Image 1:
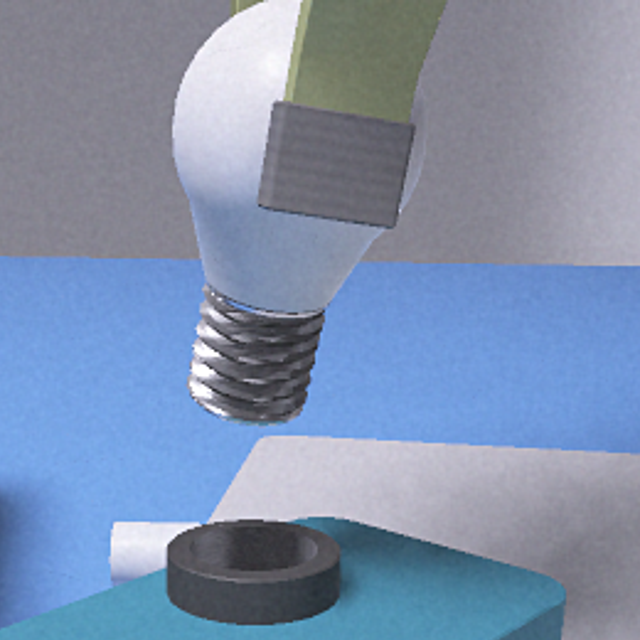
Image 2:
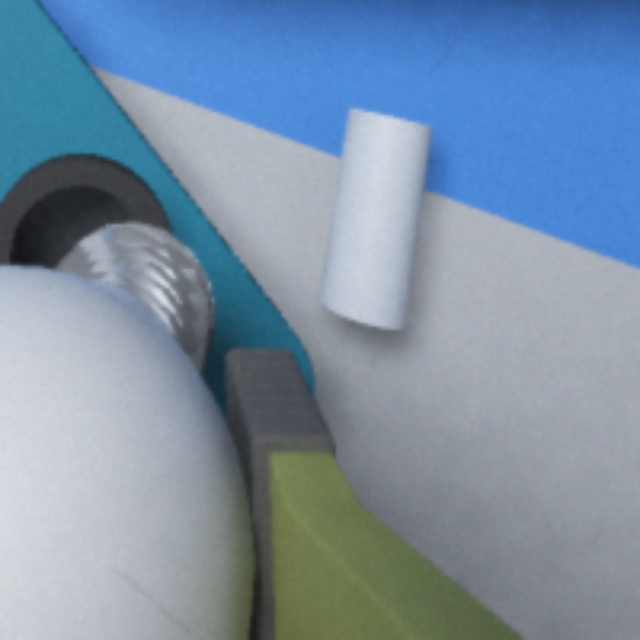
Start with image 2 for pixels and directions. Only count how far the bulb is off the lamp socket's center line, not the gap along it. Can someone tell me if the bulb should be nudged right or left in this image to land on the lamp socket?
It should be nudged left.
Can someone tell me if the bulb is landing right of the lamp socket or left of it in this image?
It's landing right of it.
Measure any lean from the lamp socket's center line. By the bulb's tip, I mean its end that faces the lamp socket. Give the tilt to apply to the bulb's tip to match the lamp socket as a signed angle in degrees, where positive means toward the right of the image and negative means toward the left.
-16°
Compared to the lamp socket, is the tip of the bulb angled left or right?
Right.
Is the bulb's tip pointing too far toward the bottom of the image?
No
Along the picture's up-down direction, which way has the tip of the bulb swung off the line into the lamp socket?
Upward
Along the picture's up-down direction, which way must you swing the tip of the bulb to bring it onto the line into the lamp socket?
Downward
